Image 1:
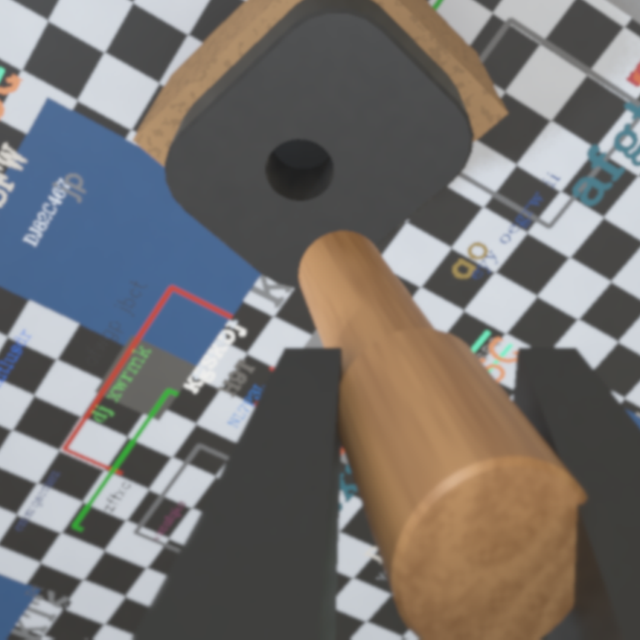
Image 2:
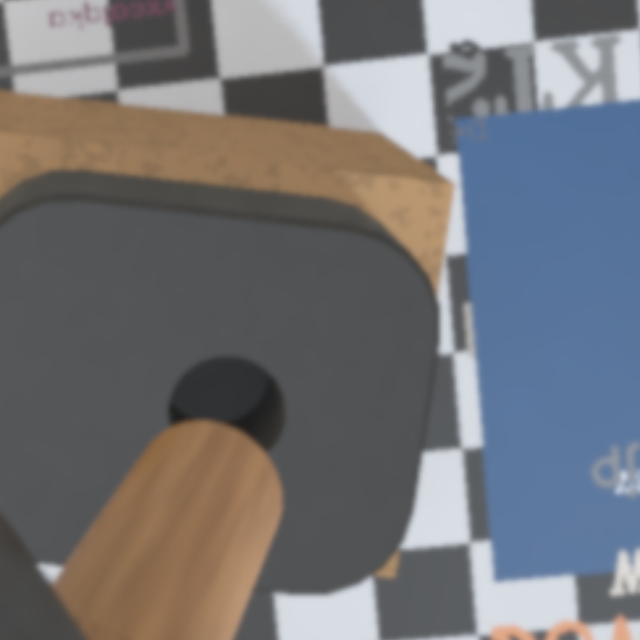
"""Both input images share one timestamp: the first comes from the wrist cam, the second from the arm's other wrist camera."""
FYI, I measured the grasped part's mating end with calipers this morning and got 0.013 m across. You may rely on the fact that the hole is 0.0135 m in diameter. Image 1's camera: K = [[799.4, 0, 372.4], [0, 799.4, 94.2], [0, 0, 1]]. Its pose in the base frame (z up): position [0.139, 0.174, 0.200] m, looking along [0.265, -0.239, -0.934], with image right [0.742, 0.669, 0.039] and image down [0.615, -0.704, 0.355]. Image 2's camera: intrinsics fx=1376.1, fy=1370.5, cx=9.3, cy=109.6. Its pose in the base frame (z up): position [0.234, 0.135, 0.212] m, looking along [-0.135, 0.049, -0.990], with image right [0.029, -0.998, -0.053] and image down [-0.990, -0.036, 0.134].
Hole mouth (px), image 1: (299, 170)
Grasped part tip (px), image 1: (341, 271)
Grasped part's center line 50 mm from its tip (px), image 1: (441, 456)
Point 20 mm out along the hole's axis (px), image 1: (294, 221)
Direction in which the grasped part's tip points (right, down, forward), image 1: [-0.23, -0.13, 0.97]
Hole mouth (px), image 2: (226, 412)
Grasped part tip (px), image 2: (208, 491)
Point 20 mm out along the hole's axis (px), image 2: (247, 482)
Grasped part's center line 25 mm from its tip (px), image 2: (135, 625)
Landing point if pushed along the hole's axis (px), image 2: (179, 362)
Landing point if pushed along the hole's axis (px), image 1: (340, 168)

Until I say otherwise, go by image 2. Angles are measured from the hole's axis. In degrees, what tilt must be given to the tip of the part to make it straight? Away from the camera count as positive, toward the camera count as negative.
-4.5°

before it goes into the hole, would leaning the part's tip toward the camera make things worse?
no

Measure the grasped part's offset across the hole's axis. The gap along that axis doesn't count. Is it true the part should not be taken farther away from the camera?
No

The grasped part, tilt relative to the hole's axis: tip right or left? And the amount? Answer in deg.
Right, 16.3°

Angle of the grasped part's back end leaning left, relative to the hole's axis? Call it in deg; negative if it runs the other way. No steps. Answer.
+16.3

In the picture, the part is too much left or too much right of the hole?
Too much left

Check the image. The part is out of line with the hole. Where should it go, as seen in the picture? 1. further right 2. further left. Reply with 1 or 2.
1
